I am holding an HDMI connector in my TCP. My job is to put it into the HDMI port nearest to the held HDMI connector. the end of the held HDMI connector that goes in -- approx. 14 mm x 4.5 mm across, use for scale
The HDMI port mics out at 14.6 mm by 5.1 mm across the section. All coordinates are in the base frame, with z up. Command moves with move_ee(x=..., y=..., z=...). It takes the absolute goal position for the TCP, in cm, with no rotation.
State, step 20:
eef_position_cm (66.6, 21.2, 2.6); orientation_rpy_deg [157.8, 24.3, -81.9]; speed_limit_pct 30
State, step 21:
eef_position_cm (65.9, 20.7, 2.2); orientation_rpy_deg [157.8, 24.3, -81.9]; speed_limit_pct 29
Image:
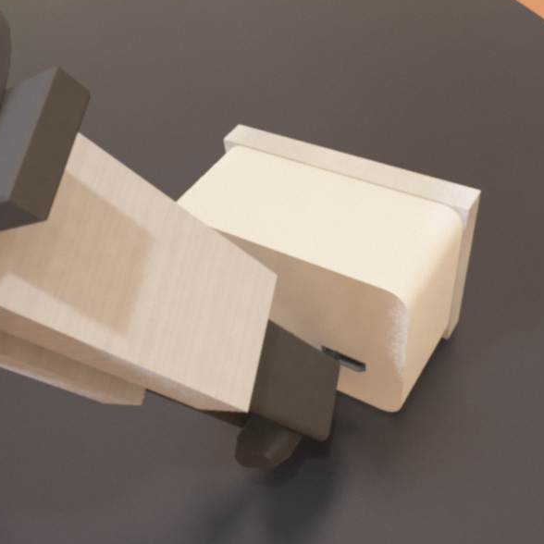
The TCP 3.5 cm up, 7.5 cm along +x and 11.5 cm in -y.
move_ee(x=73.4, y=9.2, z=5.7)

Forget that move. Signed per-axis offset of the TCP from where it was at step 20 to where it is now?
(-0.7, -0.5, -0.4)
